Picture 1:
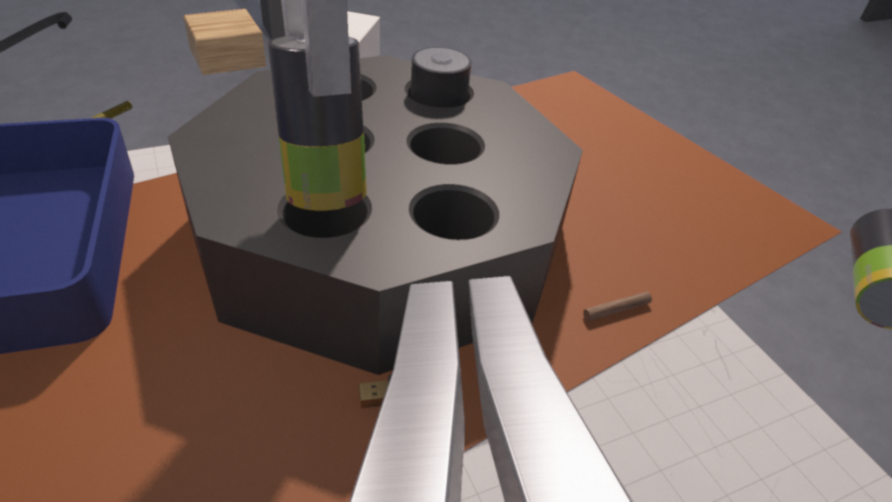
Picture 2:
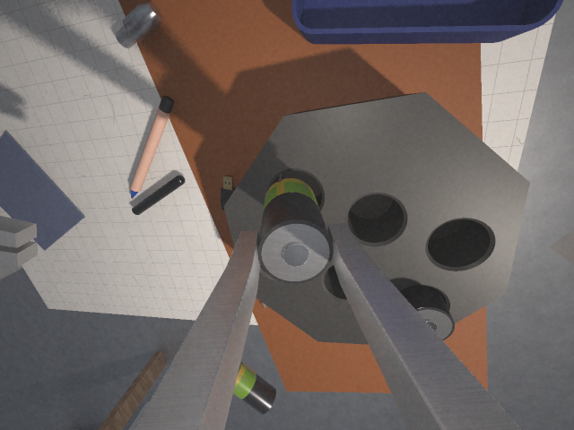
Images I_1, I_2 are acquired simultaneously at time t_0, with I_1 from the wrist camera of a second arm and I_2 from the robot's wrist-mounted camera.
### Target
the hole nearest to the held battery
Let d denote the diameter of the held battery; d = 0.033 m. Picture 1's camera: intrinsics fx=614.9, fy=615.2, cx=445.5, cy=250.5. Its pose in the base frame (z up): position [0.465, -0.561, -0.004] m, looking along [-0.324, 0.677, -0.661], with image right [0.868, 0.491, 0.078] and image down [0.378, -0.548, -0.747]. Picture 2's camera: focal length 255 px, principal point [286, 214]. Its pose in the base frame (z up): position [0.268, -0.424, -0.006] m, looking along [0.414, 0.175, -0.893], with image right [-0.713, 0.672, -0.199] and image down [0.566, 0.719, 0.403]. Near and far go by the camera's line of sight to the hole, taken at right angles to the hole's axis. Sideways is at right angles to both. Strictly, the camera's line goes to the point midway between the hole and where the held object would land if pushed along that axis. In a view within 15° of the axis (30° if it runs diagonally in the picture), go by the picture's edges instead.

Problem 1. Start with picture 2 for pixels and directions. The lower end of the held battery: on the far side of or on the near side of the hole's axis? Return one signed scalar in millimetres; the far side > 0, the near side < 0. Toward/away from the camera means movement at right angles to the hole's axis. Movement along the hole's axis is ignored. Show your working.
Picture 2: tip at [289, 202], hole at [295, 197]
Picture 1: tip at [326, 194], hole at [325, 207]
Let g be the gap along the axis, d the offset away from picture 2's camera, and s the offset to the right in picture 2
s ≈ -1.6 mm
In picture 2 it looks 4.7 mm out along the axis: 0.38 g + 0.93 d + 0.01 s = 4.7
In picture 1 it looks 5.6 mm out along the axis: 0.79 g - 0.19 d + 0.58 s = 5.6
Solving: g = 8.6 mm, d = 1.5 mm
So: 1.5

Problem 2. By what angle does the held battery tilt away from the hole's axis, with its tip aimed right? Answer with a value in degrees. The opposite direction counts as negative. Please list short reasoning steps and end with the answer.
Tip at [289, 202]
50 mm back along its center line: [294, 241]
If it were straight, that would be at [270, 239]
The difference has a component of 21.9 px right
At about 2.1 px/mm, that's 21.9 / 2.1 = 10.4 mm
Its rear end leans asin(10.4 / 50) = 12° that way, so its tip points left
So: -12
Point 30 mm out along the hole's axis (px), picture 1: [321, 147]
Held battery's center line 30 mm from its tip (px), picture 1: [320, 123]
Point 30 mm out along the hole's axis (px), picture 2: [286, 214]
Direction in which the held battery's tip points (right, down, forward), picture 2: [-0.03, -0.42, 0.91]
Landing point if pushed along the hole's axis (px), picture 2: [292, 197]
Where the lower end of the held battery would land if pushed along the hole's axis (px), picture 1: [327, 210]
